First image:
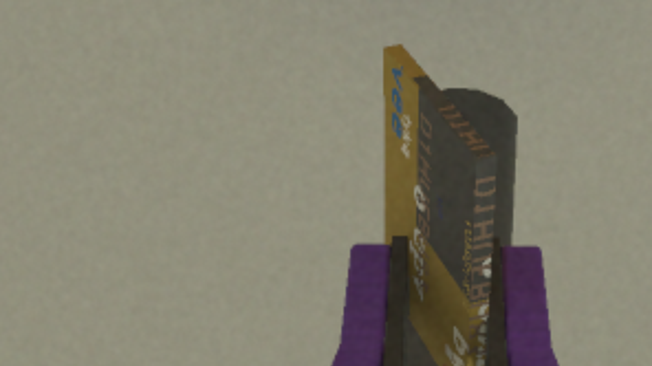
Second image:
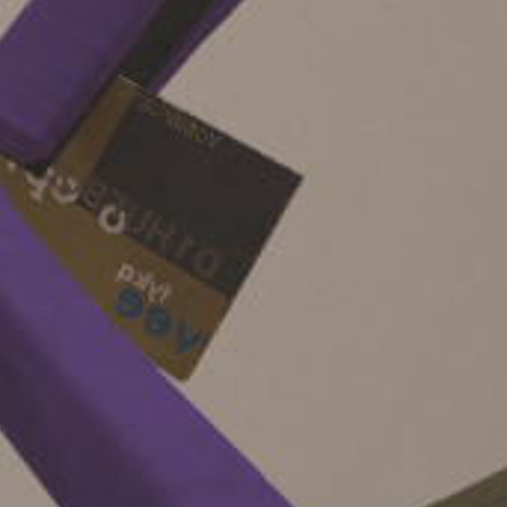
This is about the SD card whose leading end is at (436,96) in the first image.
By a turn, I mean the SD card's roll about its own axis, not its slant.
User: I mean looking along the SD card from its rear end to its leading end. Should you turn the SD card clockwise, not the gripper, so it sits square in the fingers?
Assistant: No
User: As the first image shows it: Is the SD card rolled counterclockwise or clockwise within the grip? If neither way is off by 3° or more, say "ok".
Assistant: Counterclockwise
